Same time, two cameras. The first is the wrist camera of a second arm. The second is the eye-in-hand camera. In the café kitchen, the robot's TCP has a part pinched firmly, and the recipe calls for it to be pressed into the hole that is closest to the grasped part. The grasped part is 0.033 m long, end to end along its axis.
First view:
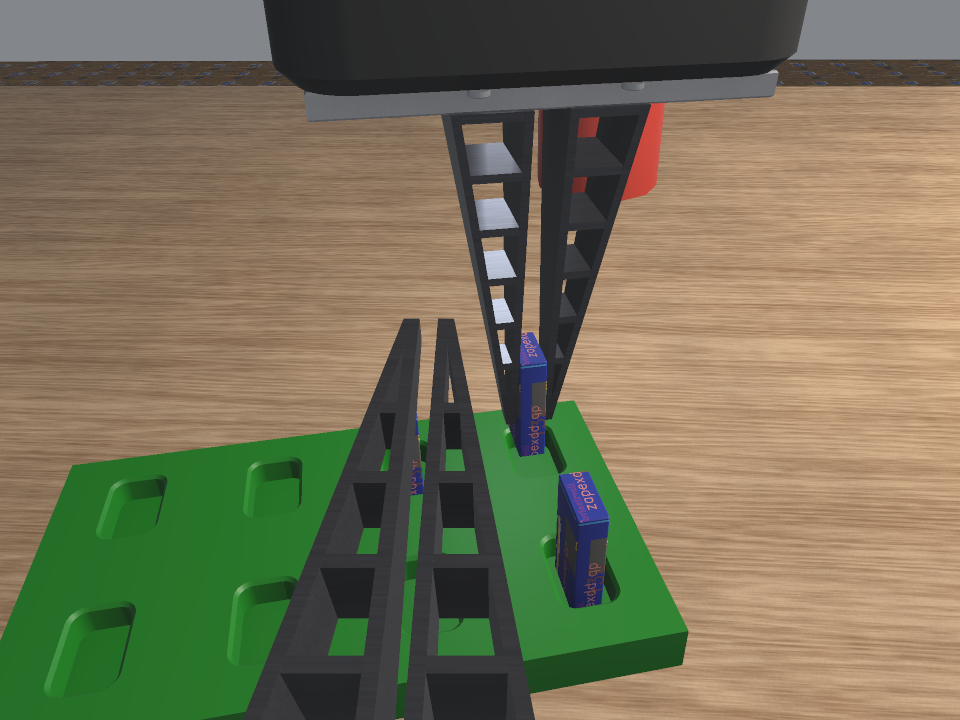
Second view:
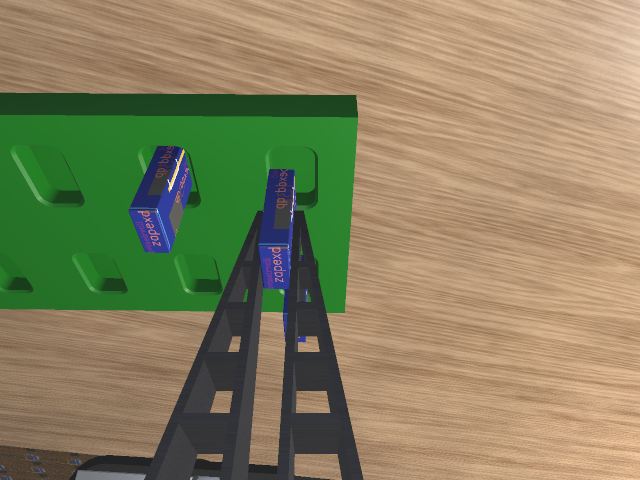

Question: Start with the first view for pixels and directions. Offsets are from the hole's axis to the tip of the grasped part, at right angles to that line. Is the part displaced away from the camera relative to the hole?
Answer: No

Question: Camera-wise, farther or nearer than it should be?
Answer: Nearer
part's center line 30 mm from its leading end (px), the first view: (526, 357)
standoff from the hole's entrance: 5.2 mm
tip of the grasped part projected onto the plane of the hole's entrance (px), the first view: (525, 451)
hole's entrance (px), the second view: (292, 179)
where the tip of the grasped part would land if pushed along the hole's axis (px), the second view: (284, 180)
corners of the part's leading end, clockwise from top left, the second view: (268, 168), (294, 168), (296, 211), (273, 210)
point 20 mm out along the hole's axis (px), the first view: (534, 398)
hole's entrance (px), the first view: (533, 449)
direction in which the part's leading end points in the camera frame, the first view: [0.01, 0.84, 0.54]
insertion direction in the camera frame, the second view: [0.01, -0.72, 0.70]
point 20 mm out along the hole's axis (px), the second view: (289, 221)
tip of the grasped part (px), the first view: (525, 438)
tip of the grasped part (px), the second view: (283, 190)

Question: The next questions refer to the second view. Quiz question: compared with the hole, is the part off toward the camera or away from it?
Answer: Away from it

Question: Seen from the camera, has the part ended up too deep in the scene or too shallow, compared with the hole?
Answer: Too deep
